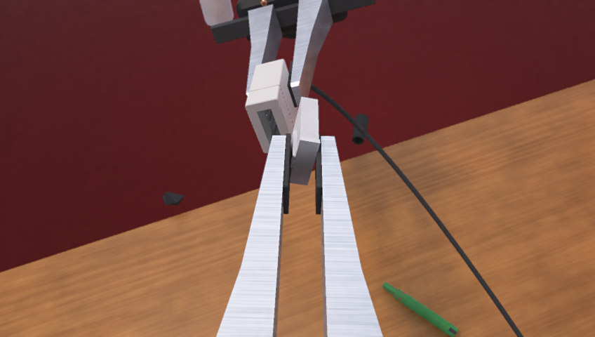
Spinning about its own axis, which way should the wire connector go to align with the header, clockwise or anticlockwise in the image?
It should go anticlockwise.
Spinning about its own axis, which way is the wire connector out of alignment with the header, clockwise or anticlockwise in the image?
It's out clockwise.
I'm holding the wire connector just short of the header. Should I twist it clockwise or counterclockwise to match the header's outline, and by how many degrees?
Counterclockwise, 27 degrees.
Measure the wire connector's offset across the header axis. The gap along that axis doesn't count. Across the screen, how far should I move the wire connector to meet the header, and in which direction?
14.4 mm to the left
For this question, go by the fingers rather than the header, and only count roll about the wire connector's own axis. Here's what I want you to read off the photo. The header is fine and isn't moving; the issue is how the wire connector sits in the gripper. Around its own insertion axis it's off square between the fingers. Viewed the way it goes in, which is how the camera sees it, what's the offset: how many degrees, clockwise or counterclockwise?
11 degrees clockwise
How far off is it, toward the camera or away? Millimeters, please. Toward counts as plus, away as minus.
+23.3 mm
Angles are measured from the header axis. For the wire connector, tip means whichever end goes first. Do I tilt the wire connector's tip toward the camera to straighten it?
No.
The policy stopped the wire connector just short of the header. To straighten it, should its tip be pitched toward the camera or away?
Its tip should be pitched away from the camera.
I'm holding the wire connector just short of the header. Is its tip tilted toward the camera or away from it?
Toward the camera.
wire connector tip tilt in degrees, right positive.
-2
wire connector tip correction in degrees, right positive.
2
